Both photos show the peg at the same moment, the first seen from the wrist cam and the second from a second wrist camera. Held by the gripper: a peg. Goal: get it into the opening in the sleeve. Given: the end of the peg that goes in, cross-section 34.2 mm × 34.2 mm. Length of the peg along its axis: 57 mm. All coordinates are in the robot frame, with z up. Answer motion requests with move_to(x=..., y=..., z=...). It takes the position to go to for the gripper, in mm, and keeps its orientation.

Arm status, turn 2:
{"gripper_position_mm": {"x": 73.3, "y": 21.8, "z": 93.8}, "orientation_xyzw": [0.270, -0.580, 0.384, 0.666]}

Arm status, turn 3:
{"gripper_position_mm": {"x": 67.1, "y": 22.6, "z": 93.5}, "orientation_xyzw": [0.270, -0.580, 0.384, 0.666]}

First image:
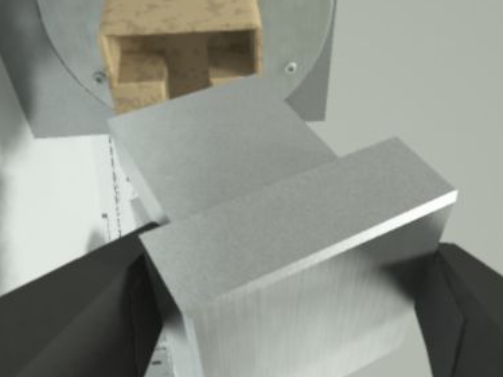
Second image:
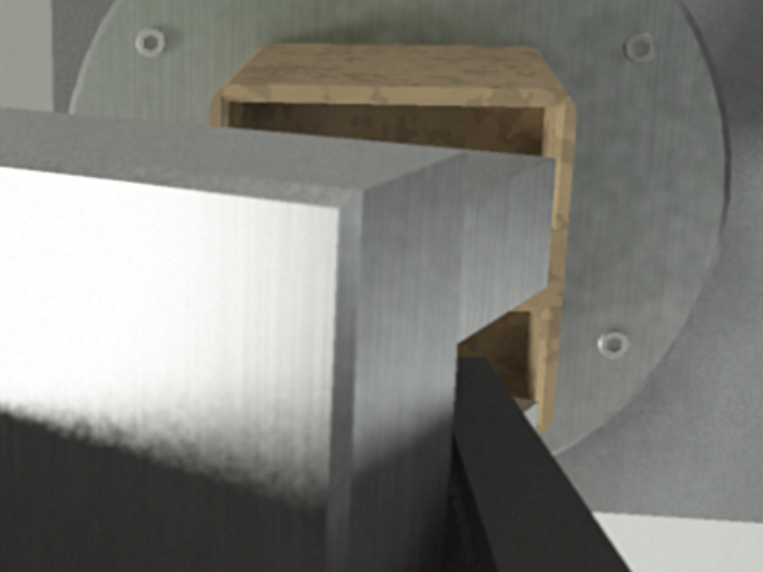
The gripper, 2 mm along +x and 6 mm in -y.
move_to(x=69.1, y=16.6, z=93.5)
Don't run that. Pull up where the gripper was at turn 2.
{"x": 73.3, "y": 21.8, "z": 93.8}
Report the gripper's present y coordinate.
22.6
